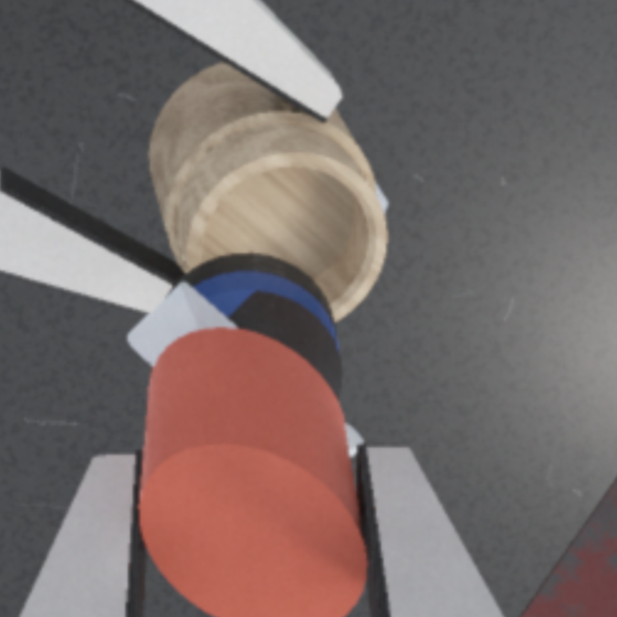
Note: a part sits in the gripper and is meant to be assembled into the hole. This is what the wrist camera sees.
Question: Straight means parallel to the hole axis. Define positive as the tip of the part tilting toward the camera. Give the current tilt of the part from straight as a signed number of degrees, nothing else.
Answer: -5.9

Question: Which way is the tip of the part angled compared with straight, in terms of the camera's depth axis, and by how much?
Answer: Away from the camera, 5.9°

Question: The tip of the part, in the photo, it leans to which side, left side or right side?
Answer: right

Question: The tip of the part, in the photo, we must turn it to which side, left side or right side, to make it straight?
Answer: left

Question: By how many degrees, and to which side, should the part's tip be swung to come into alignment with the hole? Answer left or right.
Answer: 6.5 degrees, left

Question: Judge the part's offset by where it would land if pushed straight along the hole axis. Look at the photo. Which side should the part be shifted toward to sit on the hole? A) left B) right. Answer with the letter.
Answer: B
